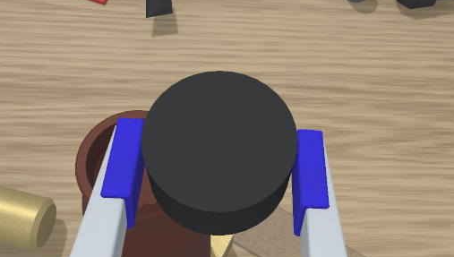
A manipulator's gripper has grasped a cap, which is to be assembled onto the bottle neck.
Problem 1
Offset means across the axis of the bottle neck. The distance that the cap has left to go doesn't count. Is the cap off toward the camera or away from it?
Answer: toward
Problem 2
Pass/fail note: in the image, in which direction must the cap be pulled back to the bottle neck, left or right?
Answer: Left
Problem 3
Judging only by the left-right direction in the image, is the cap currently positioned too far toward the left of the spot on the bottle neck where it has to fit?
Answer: No
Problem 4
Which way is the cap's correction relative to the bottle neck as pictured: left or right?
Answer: Left
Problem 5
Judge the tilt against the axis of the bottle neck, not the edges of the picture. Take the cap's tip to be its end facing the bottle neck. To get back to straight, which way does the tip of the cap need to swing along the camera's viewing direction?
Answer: Away from the camera
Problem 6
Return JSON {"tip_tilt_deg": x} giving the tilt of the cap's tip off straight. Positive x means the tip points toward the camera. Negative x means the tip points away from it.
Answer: {"tip_tilt_deg": 3}
